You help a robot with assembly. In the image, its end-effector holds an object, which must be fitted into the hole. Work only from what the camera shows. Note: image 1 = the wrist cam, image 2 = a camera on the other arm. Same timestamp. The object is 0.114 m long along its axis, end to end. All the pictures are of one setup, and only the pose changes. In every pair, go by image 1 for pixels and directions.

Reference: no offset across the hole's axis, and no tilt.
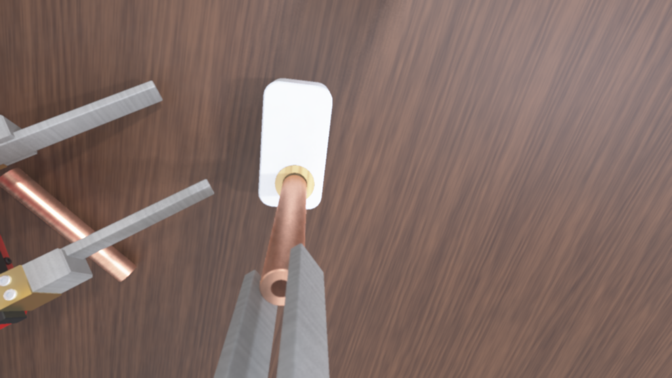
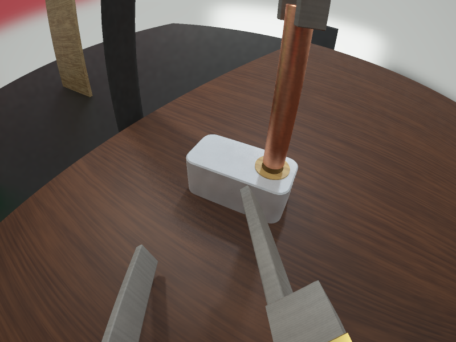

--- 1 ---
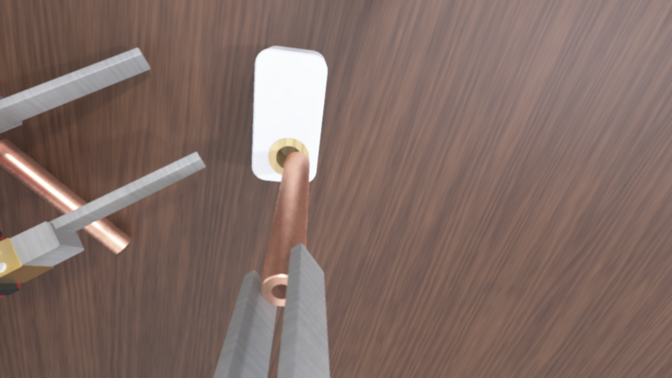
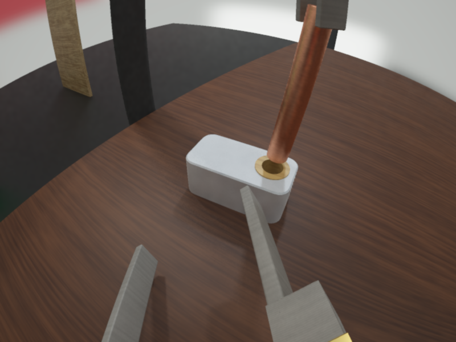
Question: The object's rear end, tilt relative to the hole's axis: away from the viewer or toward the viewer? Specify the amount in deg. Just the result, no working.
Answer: 5.2 deg away
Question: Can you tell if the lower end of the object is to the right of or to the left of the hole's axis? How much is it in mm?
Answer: 6.2 mm right
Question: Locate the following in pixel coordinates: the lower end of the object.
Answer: [297, 163]
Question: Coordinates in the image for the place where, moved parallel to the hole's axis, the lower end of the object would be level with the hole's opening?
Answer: [297, 159]

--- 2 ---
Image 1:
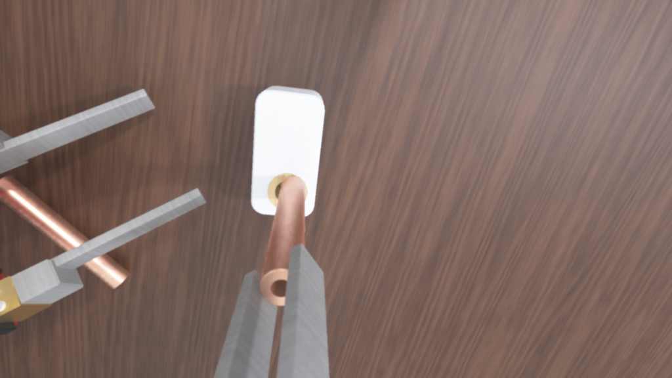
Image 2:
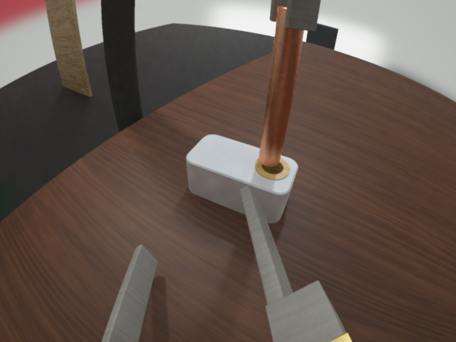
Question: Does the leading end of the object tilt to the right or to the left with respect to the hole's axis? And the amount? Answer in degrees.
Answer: 0.4 deg left
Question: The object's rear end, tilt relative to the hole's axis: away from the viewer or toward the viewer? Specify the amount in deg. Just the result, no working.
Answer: 0.6 deg toward
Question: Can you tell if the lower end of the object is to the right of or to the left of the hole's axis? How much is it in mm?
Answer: 3.5 mm right
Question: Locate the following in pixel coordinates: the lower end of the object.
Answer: [293, 188]
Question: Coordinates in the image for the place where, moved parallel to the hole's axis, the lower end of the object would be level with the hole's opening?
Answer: [293, 187]
